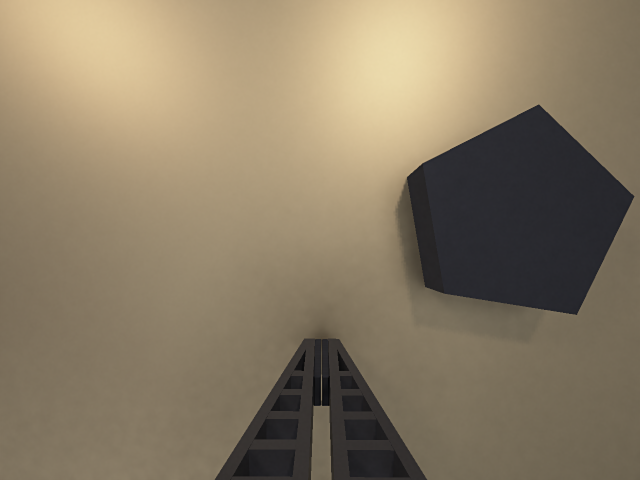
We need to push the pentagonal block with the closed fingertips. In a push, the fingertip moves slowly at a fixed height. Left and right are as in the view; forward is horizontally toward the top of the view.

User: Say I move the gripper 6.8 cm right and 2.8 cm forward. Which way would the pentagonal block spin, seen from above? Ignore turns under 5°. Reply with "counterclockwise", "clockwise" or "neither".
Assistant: counterclockwise

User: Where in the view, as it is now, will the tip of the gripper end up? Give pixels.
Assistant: (495, 280)

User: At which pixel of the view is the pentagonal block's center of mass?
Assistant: (506, 217)

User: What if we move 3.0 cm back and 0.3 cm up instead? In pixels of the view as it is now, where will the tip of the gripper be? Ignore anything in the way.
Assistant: (321, 433)

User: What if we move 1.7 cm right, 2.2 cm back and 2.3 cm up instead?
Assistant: (374, 440)
